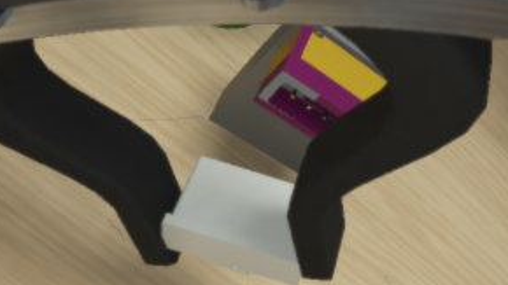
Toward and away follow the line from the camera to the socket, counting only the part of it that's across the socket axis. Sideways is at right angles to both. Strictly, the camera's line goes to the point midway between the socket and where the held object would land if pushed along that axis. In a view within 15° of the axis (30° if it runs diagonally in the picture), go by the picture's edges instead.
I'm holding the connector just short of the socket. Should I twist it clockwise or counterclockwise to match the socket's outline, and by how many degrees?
Clockwise, 22 degrees.

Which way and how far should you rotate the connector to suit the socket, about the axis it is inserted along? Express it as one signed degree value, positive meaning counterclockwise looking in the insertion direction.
-22°

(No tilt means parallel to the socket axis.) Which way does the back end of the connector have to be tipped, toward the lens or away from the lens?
Away from the lens

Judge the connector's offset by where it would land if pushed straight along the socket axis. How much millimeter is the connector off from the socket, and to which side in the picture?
7.8 mm to the left

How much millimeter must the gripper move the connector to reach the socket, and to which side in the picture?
7.8 mm to the right

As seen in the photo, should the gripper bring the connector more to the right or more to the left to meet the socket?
It should bring it more to the right.

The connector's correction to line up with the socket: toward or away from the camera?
Away

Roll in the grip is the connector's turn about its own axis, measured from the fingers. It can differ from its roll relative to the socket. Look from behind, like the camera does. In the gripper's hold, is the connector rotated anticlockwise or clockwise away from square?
It's rotated clockwise by 20 degrees.

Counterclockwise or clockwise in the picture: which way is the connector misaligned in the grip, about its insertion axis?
clockwise

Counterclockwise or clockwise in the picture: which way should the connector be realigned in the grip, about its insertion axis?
counterclockwise
